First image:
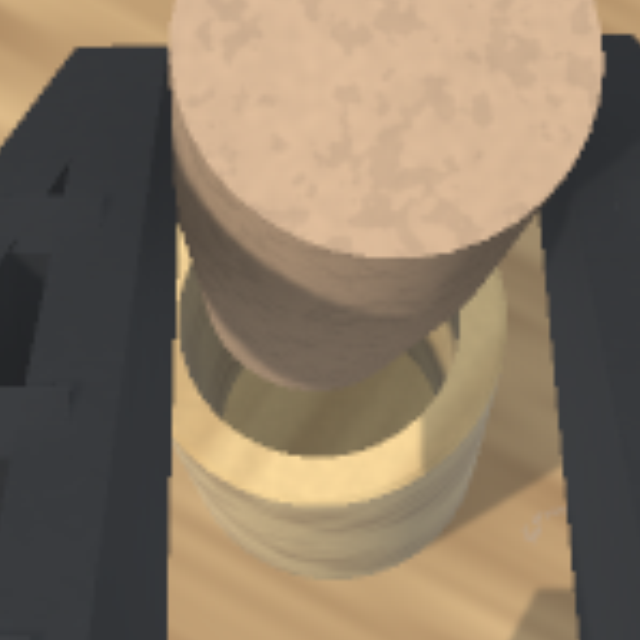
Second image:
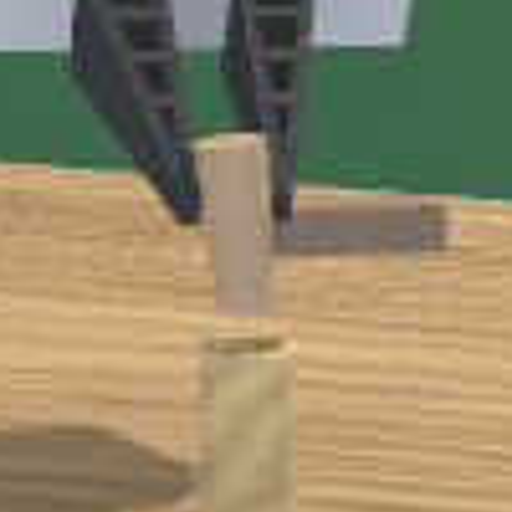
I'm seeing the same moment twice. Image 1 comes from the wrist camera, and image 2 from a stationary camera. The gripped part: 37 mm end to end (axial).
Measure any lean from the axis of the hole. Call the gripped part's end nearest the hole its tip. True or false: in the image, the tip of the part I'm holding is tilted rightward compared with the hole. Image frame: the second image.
True
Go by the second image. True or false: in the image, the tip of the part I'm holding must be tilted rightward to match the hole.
False
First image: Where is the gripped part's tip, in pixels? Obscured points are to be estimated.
[313, 283]
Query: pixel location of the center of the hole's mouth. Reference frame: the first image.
[318, 318]
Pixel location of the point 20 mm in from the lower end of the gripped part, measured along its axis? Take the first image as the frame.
[346, 178]
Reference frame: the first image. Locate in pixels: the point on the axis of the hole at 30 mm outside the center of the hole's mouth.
[301, 167]
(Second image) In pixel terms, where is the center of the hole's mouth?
[247, 345]
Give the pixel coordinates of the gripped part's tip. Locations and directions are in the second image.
[247, 307]
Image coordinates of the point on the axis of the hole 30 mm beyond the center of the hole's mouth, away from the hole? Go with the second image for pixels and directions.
[246, 212]
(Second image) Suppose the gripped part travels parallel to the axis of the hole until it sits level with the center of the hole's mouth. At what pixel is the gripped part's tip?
[247, 345]
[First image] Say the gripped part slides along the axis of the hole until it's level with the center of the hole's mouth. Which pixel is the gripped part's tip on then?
[317, 318]
